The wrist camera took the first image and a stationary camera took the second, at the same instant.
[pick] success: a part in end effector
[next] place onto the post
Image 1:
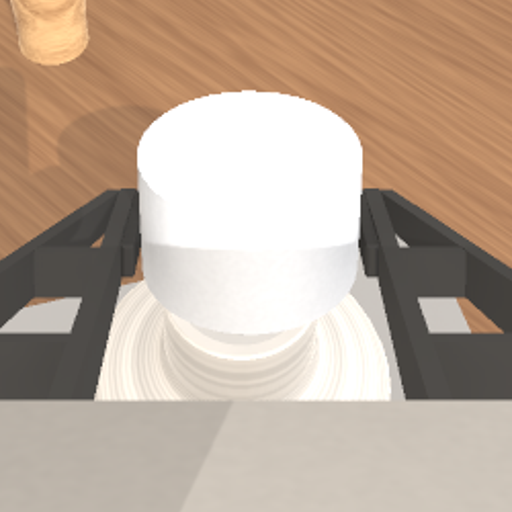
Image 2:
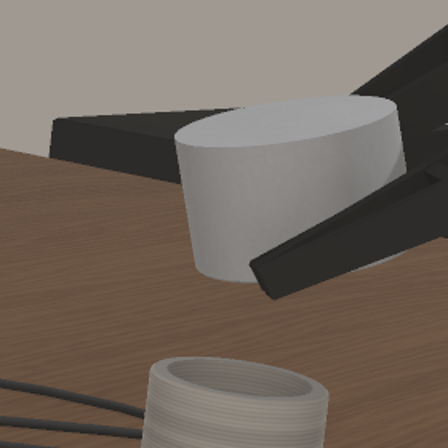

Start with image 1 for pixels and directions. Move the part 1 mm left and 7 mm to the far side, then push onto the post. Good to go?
Not yet. Swing the part's top 16° to the near side, pivoting on its lower end. Then make that move, and push it straight on.
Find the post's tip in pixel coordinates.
(241, 287)
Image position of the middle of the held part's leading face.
(249, 260)
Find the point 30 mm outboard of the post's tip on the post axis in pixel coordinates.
(244, 151)
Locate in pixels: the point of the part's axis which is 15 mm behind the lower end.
(249, 163)
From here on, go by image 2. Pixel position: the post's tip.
(239, 377)
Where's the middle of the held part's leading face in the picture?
(305, 252)
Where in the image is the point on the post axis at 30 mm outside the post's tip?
(267, 138)
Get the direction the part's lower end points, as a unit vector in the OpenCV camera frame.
[0.17, 0.98, 0.08]
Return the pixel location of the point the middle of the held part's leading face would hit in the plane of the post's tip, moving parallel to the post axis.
(290, 380)
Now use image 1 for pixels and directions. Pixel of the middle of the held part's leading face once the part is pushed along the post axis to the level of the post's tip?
(247, 329)
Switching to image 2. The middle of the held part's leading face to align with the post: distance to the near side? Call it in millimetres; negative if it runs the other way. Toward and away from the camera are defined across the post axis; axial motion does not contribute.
3
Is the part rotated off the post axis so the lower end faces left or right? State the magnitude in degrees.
Right, 15°
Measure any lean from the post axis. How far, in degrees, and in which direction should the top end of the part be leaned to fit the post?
15° to the right
